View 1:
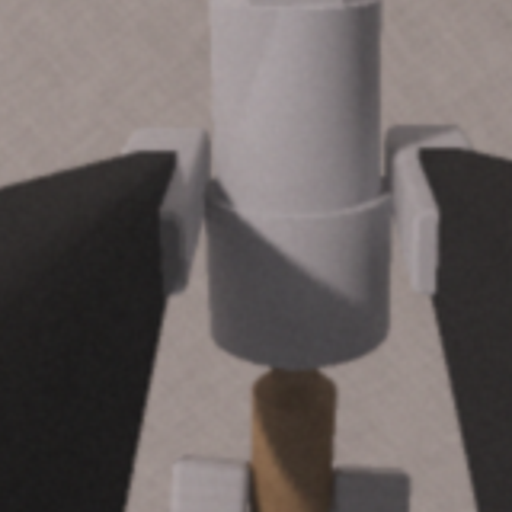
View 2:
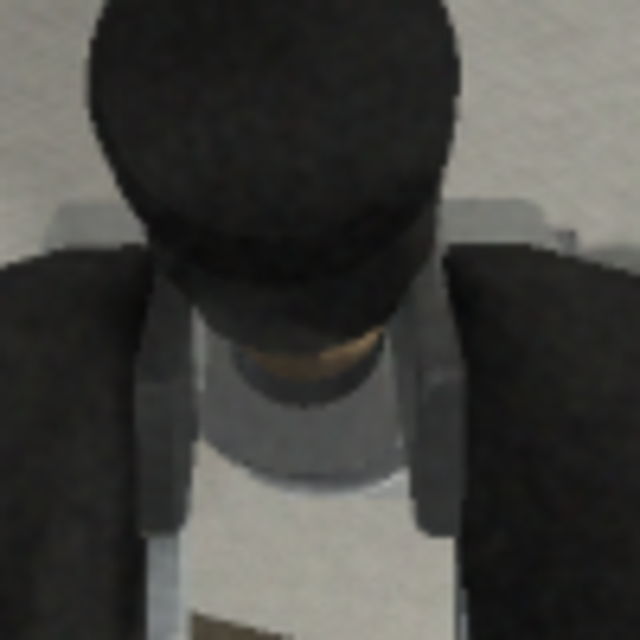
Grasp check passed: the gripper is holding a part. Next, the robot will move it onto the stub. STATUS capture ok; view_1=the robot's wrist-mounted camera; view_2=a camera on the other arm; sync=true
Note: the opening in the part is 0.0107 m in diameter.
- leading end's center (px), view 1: (299,329)
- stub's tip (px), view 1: (295,373)
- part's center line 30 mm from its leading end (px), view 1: (296,63)
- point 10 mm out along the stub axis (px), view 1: (298,295)
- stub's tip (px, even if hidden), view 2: (307,308)
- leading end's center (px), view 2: (305,327)
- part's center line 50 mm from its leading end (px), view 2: (345,411)
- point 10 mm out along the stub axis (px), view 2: (311,336)
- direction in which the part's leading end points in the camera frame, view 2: [-0.11, -0.16, -0.98]
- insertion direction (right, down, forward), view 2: [-0.07, -0.19, -0.98]
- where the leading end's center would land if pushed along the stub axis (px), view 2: (302,310)
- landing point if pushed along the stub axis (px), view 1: (297,374)

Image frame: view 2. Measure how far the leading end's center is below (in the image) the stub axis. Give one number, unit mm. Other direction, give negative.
0.2

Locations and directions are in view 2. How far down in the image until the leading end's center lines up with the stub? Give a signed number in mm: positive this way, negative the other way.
-0.2

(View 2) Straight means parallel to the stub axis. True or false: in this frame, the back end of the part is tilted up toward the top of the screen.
True

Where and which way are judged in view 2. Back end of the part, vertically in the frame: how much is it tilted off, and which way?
1.8°, up

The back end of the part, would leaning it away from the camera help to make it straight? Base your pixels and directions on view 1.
No
